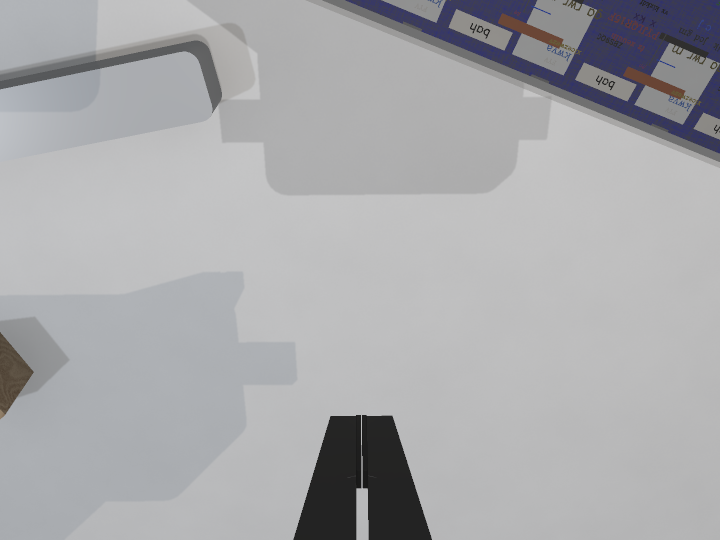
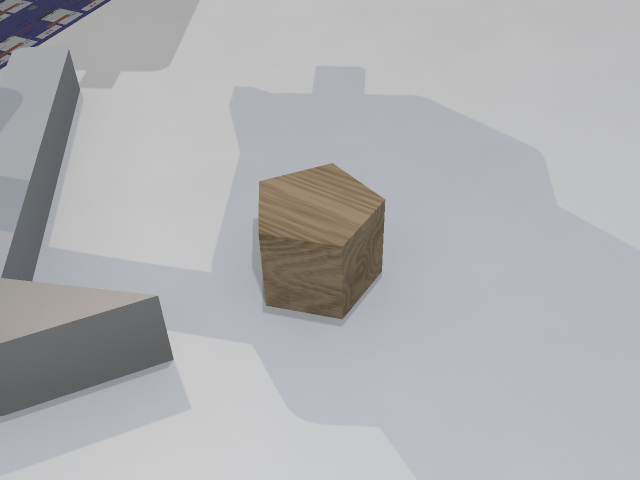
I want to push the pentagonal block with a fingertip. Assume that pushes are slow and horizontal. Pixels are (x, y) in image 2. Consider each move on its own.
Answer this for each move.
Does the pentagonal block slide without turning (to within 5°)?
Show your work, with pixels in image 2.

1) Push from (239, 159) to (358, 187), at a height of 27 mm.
Center of mass: (316, 240)
Looking along the push, its line passes 20 mm left of the center of mass.
Pushing on the left turns it clockwise.
Answer: No

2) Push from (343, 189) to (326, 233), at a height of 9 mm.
Center of mass: (316, 240)
The line of the push goes through the center of mass.
That leaves almost no lever to turn it.
Answer: Yes
